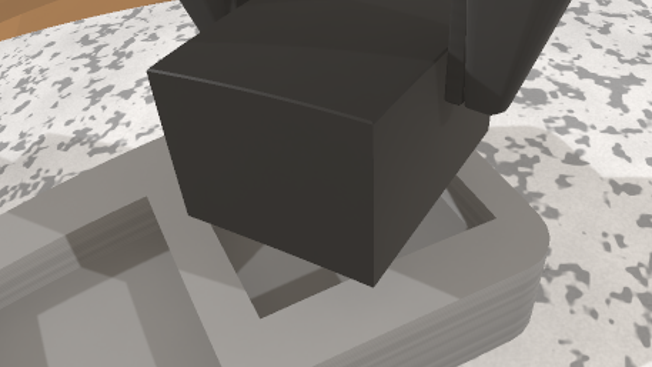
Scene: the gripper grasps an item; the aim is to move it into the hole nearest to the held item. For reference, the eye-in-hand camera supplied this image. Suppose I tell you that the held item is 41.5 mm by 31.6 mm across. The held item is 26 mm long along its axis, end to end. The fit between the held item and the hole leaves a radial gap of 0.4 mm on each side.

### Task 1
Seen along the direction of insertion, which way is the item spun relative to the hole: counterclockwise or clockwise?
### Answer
It's spun counterclockwise.
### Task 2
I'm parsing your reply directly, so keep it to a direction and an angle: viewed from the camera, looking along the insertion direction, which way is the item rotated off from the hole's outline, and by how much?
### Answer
counterclockwise 34°
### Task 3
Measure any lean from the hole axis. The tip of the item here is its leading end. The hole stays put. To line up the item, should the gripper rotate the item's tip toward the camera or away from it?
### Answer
Rotate the tip 2° away from the camera.
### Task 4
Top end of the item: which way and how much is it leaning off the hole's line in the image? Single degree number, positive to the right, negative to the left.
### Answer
3°
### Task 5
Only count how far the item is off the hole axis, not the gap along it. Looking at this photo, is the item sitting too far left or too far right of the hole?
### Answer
It's sitting too far right.
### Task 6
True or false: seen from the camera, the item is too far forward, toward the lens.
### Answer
True
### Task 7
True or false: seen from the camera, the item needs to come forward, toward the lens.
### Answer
False
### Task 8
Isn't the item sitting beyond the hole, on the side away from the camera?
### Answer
No
